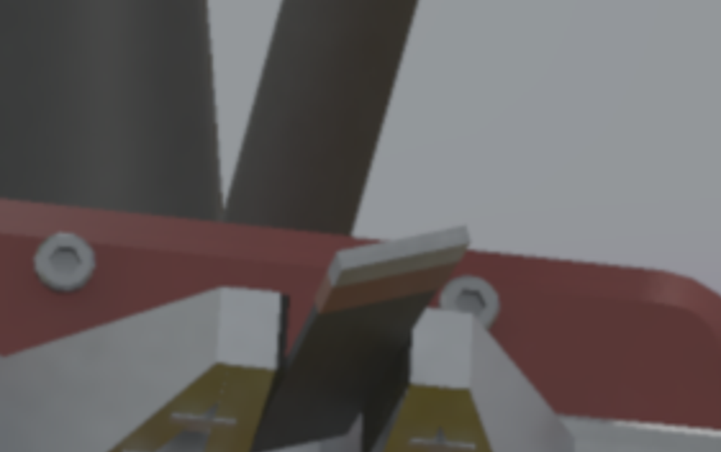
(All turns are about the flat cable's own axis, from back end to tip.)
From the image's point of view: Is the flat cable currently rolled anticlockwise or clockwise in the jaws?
anticlockwise
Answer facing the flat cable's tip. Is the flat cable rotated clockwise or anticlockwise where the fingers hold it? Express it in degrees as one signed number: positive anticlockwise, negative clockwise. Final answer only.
18
